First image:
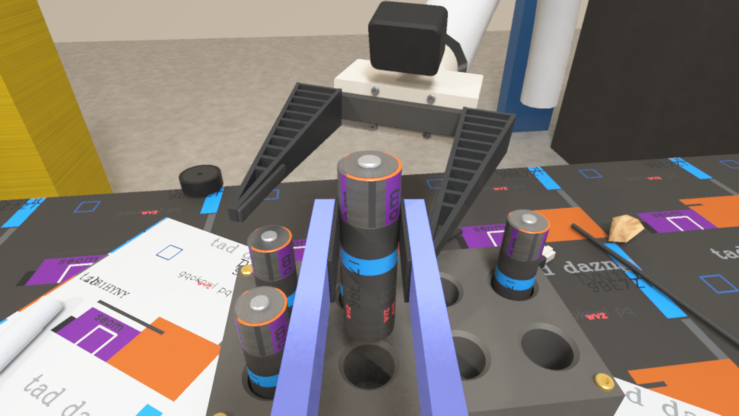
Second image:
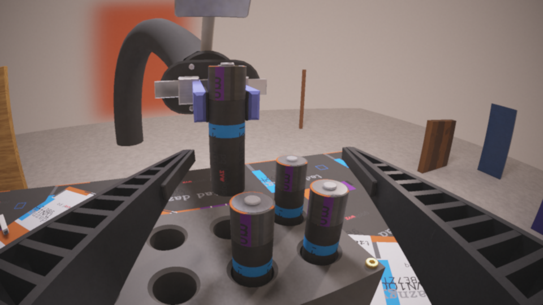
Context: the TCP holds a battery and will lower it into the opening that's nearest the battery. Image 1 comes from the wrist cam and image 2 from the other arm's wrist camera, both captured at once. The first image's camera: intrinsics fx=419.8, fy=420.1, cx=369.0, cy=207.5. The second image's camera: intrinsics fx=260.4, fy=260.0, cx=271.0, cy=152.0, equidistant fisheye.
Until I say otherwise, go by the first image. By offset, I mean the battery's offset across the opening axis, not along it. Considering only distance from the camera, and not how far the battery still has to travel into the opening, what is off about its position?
It is too close to the camera
